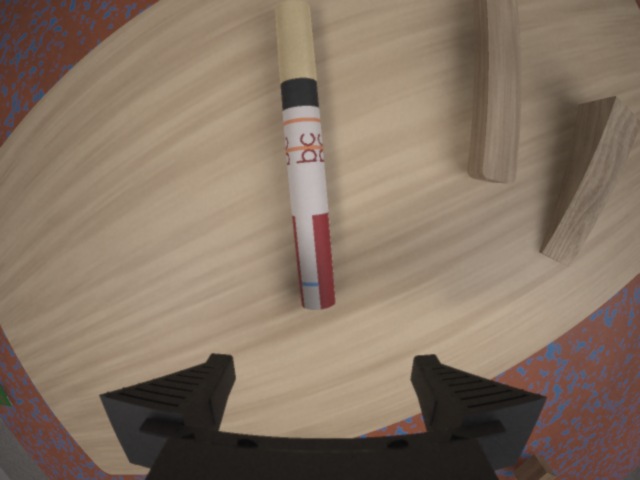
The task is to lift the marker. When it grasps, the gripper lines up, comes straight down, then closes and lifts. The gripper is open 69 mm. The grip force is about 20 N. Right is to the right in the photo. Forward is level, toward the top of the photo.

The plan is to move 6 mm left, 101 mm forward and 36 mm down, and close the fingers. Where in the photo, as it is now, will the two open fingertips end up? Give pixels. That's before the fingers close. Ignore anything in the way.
(234, 115) and (388, 114)

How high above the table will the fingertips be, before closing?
7 mm

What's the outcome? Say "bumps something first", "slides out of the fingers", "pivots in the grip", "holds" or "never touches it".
holds

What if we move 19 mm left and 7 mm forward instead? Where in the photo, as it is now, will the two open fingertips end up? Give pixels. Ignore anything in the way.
(187, 348) and (364, 355)

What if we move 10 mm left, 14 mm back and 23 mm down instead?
(230, 363) and (375, 366)

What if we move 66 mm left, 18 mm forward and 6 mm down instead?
(101, 309) and (241, 322)

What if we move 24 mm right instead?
(294, 370) and (465, 363)

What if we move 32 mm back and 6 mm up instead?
(241, 432) and (404, 433)

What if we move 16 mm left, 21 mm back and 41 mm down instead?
(229, 355) and (357, 359)

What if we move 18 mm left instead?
(192, 363) and (365, 370)
